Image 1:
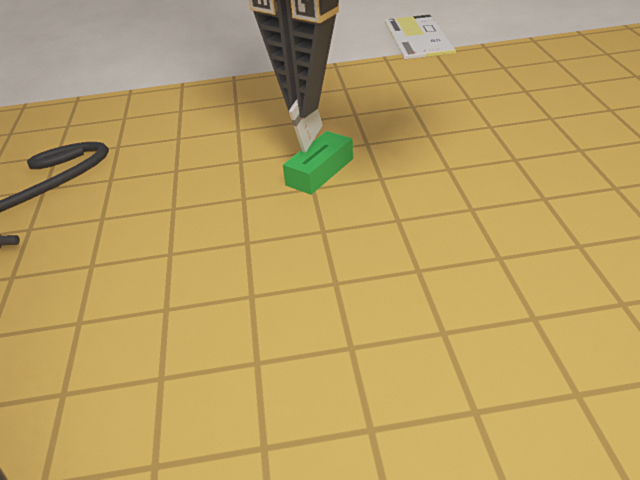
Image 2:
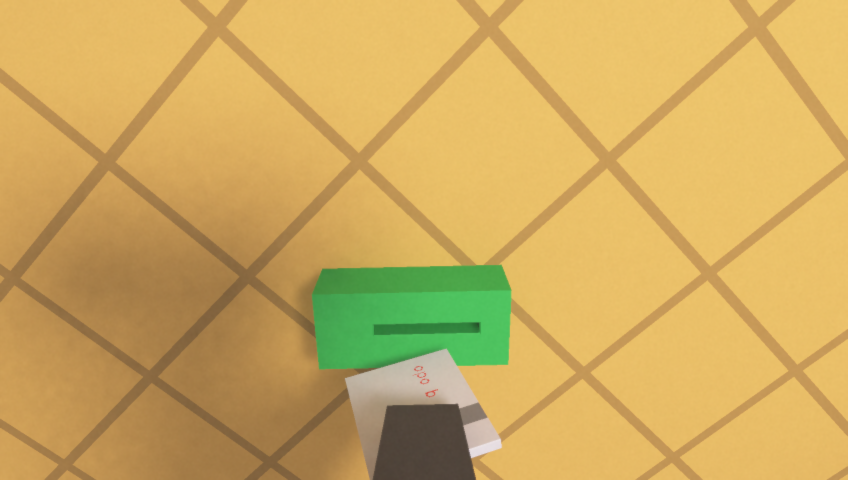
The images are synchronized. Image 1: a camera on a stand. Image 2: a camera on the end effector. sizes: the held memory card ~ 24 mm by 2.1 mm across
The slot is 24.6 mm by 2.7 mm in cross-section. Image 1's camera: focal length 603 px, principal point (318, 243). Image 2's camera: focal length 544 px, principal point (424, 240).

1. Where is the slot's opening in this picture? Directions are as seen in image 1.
(315, 153)
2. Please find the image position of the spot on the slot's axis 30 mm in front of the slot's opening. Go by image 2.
(430, 412)
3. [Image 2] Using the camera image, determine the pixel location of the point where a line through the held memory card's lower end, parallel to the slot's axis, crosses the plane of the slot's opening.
(397, 354)
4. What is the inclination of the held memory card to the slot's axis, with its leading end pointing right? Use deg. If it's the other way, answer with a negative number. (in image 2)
-14.7
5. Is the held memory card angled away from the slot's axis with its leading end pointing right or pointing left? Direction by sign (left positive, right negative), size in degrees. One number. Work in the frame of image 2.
+14.7
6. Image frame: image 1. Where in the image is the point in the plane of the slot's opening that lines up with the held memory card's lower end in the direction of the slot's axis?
(313, 145)
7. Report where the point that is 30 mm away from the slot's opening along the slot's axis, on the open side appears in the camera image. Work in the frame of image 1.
(311, 108)
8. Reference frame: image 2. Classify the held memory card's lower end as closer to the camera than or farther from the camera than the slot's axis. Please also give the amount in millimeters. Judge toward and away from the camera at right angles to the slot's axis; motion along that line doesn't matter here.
7 mm farther
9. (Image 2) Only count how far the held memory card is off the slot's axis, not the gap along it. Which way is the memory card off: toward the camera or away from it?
Away from the camera, 7 mm.
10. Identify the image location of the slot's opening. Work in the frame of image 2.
(426, 329)
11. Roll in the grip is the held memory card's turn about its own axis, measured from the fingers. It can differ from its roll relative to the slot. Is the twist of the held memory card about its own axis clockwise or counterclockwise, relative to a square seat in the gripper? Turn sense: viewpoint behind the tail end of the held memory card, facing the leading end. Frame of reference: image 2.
counterclockwise
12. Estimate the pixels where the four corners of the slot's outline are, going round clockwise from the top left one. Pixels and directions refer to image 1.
(301, 162), (325, 143), (329, 144), (305, 164)
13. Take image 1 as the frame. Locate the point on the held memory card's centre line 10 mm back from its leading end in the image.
(308, 126)
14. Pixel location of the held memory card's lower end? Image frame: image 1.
(312, 138)
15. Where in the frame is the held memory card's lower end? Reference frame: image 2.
(397, 366)
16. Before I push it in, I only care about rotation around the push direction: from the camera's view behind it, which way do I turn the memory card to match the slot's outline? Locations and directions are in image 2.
Clockwise
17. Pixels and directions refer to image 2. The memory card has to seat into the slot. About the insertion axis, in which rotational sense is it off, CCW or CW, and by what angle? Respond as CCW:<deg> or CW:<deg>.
CCW:8.0
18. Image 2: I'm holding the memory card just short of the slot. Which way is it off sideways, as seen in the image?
Left.
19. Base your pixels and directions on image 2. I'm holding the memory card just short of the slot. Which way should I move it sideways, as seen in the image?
Right.
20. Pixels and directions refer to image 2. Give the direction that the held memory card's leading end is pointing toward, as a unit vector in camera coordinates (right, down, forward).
[-0.27, -0.33, 0.90]
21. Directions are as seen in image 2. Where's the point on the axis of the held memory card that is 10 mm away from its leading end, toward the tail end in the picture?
(407, 392)
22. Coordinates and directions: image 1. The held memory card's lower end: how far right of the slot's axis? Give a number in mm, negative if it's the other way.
-1
